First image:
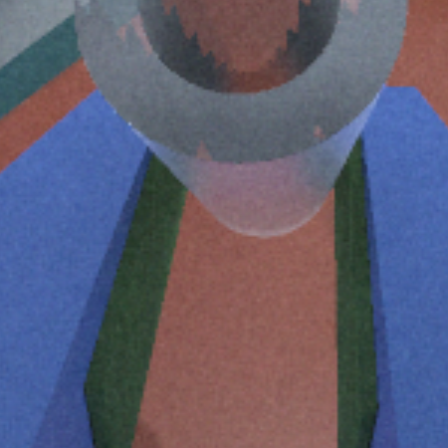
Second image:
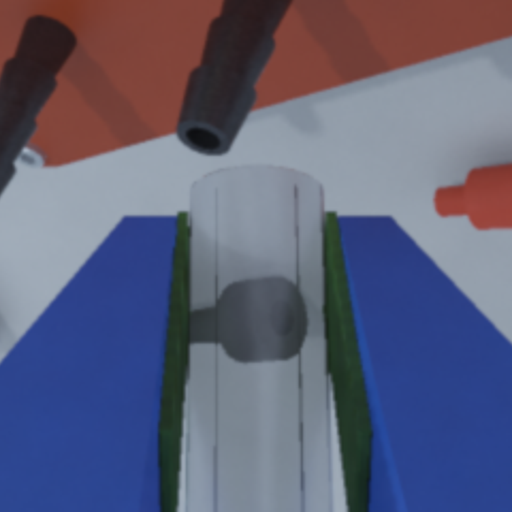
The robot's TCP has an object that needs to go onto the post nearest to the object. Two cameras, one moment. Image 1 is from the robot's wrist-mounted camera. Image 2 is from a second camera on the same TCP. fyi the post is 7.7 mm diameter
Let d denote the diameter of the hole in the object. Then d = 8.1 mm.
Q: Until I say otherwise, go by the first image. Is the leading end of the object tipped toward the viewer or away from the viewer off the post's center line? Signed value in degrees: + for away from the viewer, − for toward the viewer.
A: 18
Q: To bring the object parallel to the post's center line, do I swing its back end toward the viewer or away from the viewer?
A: away
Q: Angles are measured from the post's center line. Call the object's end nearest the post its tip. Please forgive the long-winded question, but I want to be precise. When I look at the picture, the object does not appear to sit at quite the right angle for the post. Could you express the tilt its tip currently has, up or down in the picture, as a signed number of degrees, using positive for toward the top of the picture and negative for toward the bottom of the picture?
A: -8°
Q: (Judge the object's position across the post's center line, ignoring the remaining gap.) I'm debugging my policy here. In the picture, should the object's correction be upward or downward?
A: Upward
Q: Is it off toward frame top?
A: No
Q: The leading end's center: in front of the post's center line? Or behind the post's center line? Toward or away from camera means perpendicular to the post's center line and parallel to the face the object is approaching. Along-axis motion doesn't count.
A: in front
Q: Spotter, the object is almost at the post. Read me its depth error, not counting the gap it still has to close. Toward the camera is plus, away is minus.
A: +7.1 mm
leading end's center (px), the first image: (263, 168)
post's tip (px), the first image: (317, 166)
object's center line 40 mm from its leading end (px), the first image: (249, 64)
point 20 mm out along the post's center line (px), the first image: (395, 176)
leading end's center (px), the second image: (256, 190)
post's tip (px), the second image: (203, 138)
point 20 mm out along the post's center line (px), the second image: (139, 305)
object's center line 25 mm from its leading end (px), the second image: (258, 440)
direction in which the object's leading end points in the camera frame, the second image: [0.00, -0.91, 0.42]
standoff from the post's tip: 4.6 mm
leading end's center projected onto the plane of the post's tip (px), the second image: (269, 153)
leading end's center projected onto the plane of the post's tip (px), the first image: (252, 166)
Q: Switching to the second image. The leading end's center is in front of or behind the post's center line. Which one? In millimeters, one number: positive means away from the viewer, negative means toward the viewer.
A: -1.7
